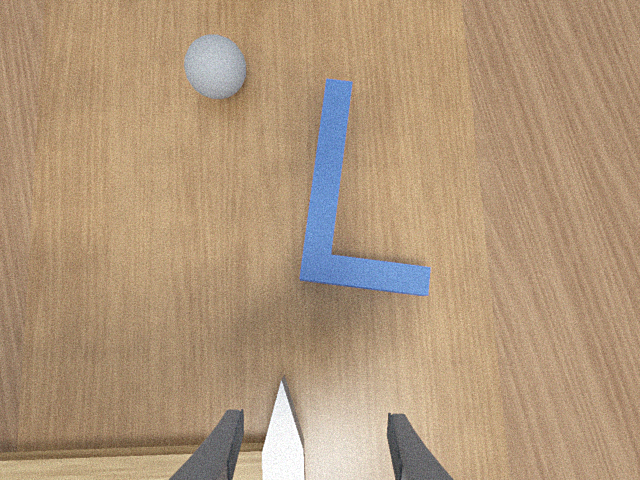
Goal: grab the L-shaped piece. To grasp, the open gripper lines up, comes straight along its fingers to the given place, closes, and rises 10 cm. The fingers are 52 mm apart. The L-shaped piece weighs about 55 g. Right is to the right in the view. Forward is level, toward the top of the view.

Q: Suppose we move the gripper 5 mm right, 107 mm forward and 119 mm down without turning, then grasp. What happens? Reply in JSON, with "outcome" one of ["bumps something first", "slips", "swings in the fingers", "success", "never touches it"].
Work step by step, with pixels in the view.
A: Open fingertips: (284, 207) and (363, 209)
Their height above the table: 13 mm
Way in: clear.
The fingers overlap it by 6 mm from their tips.
Width at the pads: 18 mm
Once gripped, the pads press on it about 5° from head-on.
Weight: about 55 g
Center of mass: (342, 209)
The pads can hold that.
Answer: {"outcome": "success"}

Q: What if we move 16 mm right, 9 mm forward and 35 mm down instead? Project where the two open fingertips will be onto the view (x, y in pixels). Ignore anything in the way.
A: (294, 379) and (411, 382)

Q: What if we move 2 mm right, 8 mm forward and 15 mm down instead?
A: (256, 390) and (386, 394)
